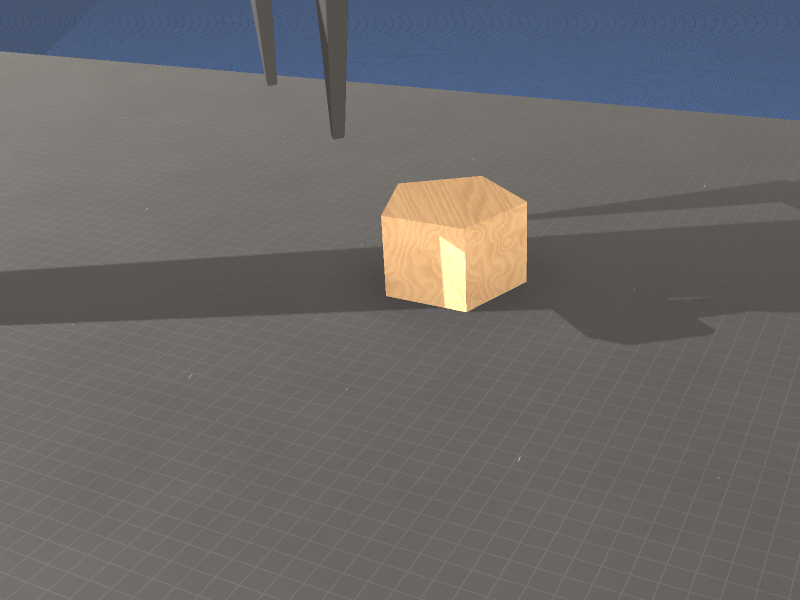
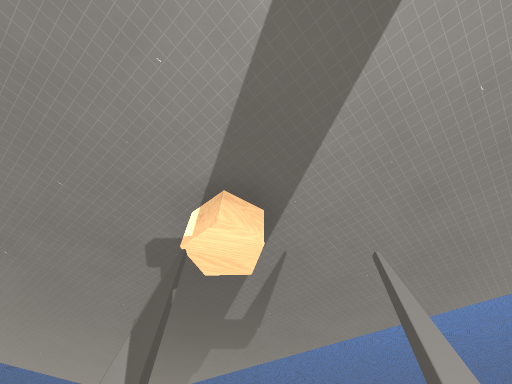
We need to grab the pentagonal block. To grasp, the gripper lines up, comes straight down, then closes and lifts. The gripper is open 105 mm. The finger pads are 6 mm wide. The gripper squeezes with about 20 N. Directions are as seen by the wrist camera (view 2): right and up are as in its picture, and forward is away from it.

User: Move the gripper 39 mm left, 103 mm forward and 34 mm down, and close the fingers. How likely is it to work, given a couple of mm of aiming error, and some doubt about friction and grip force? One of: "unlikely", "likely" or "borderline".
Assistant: borderline

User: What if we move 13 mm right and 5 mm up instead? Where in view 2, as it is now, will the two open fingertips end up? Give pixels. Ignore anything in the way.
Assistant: [208, 242] and [396, 244]

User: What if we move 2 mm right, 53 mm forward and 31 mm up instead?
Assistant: [208, 195] and [341, 196]

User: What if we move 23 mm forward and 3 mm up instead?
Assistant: [196, 238] and [355, 240]

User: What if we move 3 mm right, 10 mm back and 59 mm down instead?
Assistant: [185, 368] and [387, 373]
